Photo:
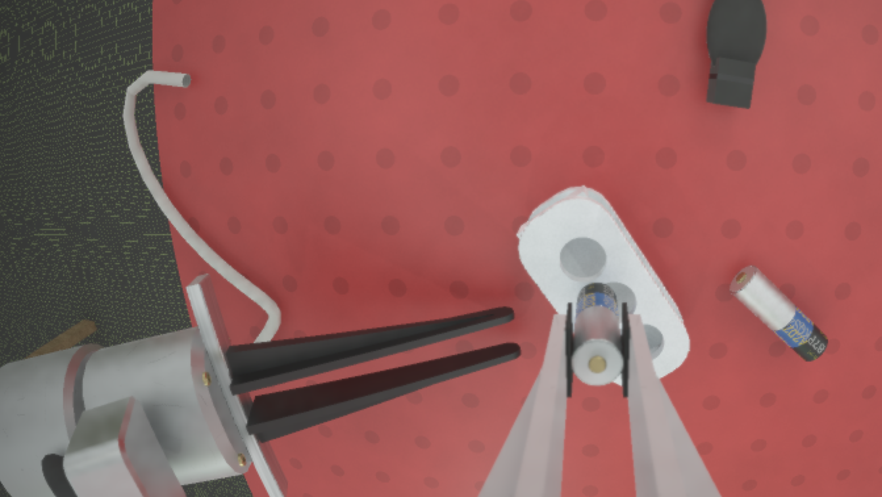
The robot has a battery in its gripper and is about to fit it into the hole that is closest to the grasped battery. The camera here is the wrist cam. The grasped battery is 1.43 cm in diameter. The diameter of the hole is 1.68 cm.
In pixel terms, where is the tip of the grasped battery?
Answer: (596, 300)
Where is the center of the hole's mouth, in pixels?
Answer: (613, 303)
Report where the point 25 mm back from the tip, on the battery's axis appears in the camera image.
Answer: (597, 327)
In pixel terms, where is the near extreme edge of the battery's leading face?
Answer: (595, 282)
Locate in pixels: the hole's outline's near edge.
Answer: (612, 282)
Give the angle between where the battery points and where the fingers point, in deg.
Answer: 4
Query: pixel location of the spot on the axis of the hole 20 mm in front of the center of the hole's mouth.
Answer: (615, 328)
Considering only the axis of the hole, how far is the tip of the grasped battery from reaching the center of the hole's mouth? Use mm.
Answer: 1.3 mm
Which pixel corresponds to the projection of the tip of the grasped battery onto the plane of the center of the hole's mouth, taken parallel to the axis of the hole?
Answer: (596, 299)
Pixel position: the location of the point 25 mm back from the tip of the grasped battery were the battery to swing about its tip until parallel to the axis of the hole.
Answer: (597, 332)
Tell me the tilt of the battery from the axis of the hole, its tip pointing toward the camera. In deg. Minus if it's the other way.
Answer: -4
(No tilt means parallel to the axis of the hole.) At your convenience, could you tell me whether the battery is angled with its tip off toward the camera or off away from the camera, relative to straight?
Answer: Away
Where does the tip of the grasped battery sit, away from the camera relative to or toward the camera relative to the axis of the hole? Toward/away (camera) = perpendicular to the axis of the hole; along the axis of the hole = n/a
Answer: toward
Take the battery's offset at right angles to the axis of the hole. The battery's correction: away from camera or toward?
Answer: Away from the camera.
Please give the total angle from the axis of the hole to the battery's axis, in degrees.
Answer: 4
